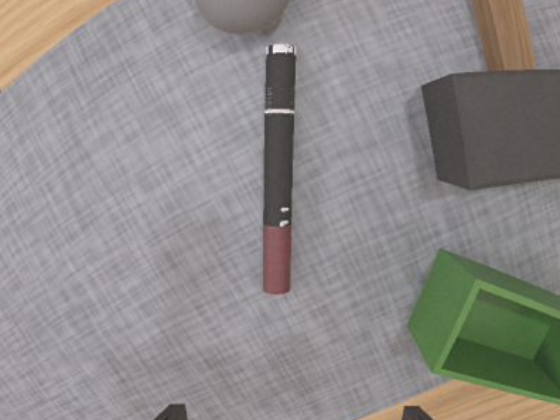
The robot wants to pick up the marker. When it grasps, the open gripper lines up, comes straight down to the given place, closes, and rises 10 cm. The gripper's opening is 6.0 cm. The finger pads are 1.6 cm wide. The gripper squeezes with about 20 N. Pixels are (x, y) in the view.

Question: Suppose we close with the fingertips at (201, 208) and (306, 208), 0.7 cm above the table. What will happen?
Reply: It's held firmly, and lifts cleanly.
